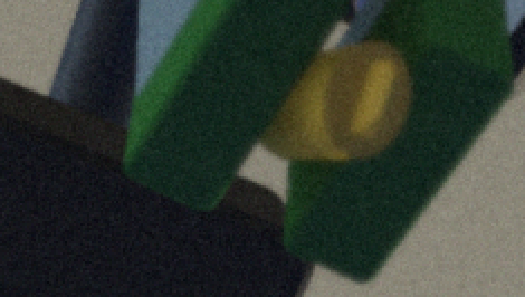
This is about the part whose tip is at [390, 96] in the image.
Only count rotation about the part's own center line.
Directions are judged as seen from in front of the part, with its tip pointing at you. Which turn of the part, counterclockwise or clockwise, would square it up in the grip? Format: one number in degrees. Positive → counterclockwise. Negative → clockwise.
-5
